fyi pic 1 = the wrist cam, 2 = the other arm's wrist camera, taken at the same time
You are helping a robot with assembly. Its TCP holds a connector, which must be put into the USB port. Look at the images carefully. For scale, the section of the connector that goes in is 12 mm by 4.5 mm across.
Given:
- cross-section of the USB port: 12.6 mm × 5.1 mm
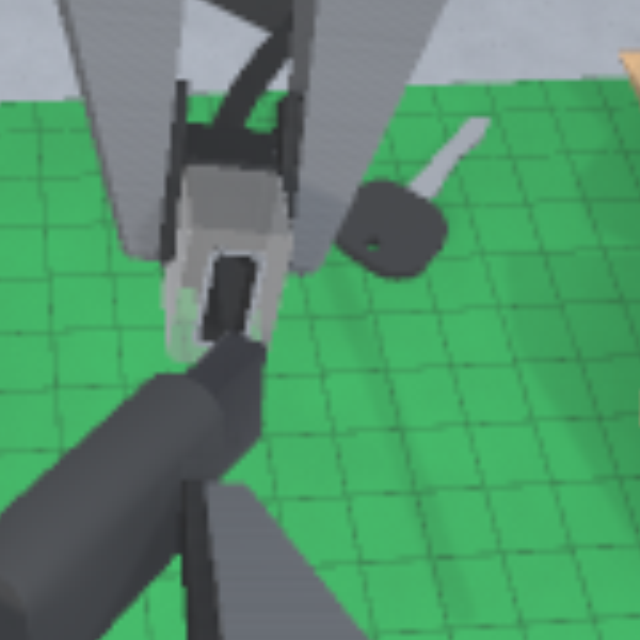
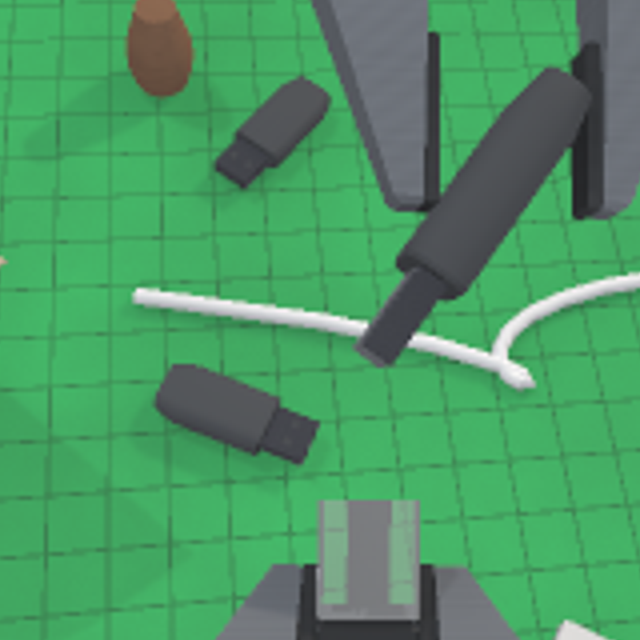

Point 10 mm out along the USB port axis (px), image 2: (370, 417)
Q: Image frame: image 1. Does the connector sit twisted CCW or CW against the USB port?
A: It sits twisted 8° CCW.
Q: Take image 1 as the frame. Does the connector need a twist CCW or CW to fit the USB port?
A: It needs an 8° twist CW.
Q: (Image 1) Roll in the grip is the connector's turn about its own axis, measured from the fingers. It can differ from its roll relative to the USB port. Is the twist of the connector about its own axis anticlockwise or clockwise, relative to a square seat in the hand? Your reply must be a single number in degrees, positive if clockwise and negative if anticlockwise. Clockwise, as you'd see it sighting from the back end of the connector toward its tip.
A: 0
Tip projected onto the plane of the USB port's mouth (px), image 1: (232, 283)
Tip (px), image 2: (370, 357)
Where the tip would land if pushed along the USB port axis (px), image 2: (369, 500)
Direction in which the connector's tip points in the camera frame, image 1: [0.56, -0.35, 0.75]
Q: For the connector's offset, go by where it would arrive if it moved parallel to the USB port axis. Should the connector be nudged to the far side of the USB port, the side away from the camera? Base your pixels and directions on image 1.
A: Yes
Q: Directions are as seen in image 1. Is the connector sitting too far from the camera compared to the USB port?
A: No
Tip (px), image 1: (245, 384)
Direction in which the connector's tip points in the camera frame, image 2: [-0.58, 0.80, -0.17]
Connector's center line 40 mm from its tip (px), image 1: (9, 618)
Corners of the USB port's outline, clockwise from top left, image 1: (216, 253), (260, 258), (241, 345), (198, 340)
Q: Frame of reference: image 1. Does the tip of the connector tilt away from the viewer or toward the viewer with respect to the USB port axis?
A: Away
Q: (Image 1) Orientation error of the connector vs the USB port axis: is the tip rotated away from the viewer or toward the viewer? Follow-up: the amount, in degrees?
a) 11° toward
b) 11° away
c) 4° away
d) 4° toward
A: b
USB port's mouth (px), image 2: (369, 500)
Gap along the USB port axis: 17.2 mm
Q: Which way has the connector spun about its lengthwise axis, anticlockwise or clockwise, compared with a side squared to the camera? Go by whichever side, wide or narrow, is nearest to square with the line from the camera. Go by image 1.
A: Anticlockwise
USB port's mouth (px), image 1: (228, 300)
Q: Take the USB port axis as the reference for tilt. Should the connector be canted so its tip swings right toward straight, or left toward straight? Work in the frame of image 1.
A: Left
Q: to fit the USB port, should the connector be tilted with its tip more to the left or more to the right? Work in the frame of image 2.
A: right
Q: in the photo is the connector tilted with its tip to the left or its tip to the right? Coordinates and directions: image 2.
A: left
